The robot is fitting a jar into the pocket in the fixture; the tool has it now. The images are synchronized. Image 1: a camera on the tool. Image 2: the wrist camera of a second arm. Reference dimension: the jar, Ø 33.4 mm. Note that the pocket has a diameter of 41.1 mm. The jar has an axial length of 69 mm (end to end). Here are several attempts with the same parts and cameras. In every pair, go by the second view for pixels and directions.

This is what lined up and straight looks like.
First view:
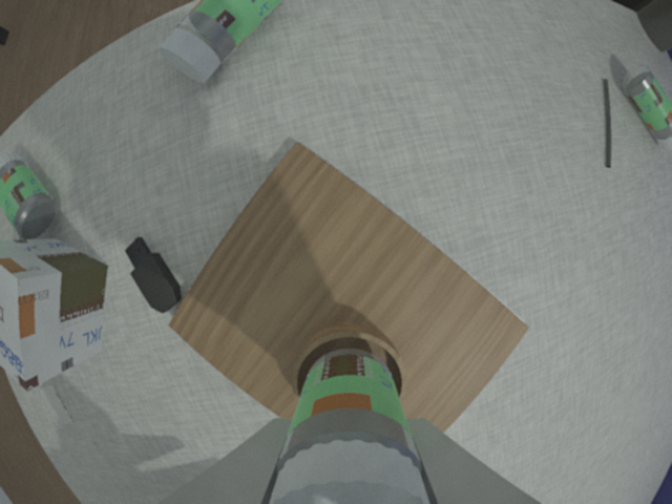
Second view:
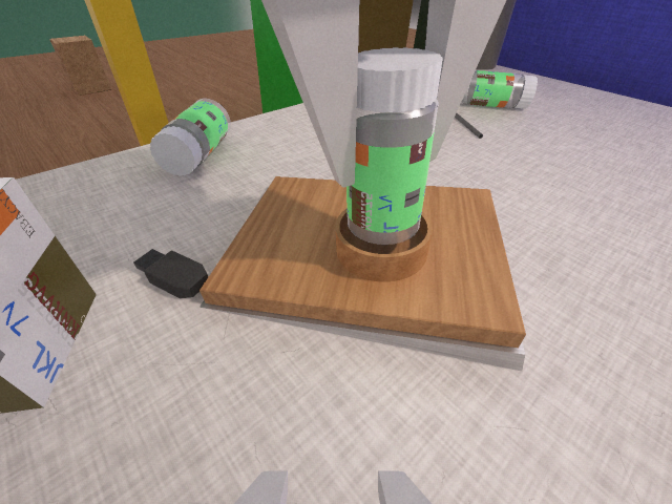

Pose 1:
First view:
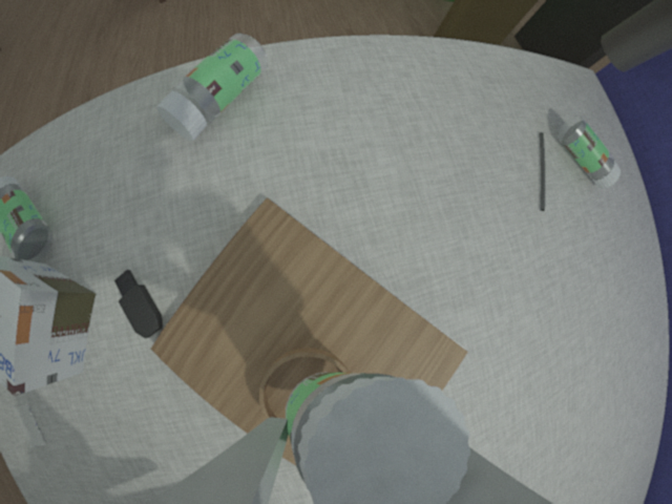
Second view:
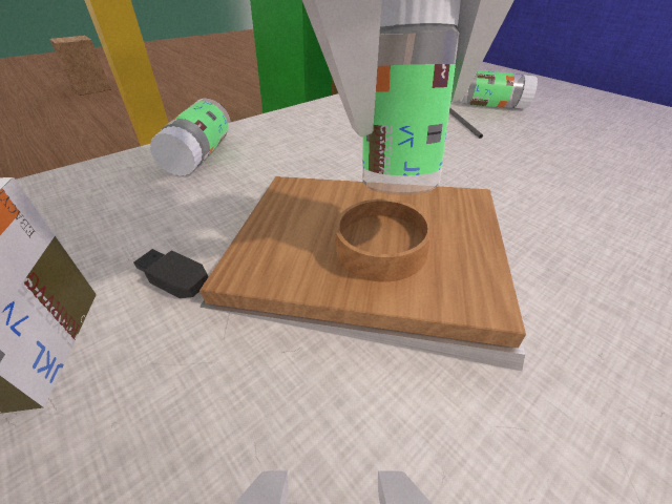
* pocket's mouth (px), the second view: x=382, y=225

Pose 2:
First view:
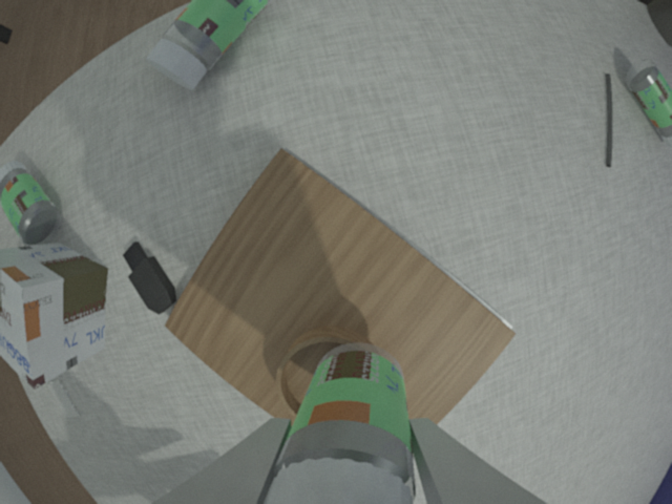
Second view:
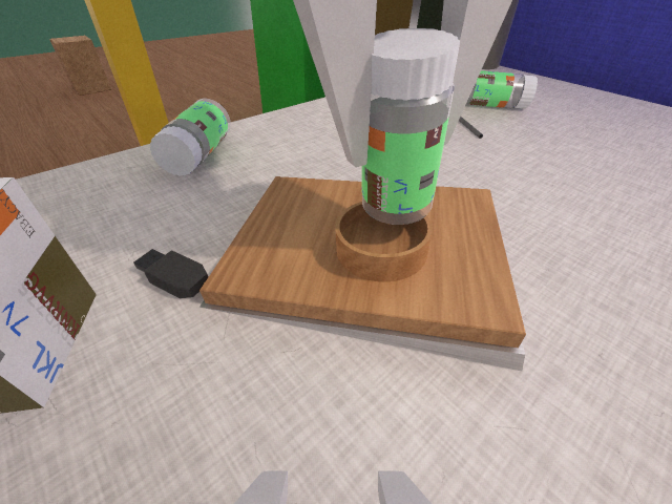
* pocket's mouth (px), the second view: x=382, y=225

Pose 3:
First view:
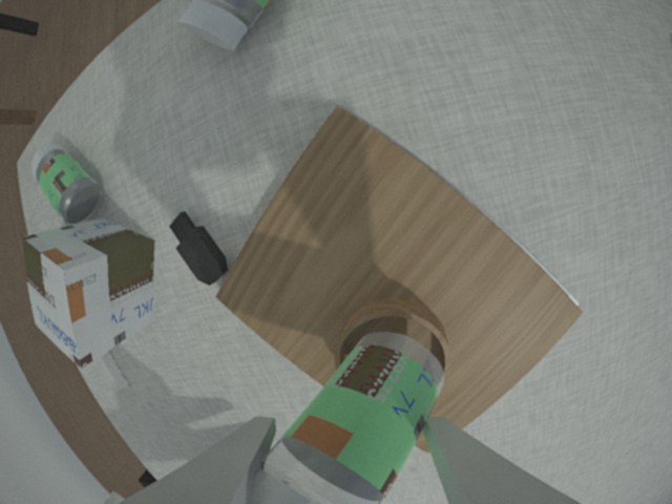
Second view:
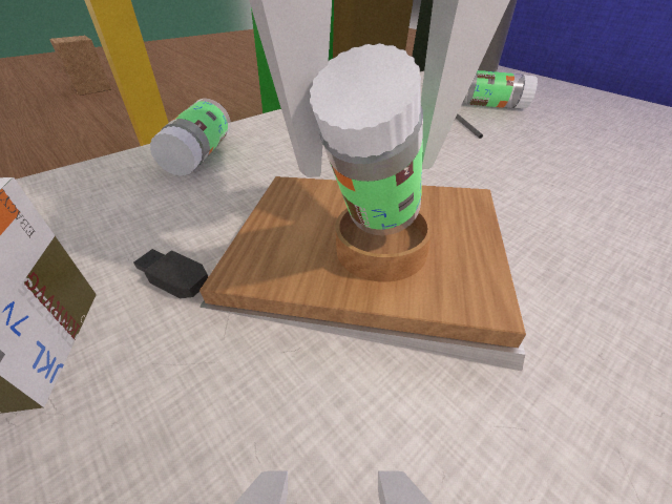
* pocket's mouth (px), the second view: x=382, y=225
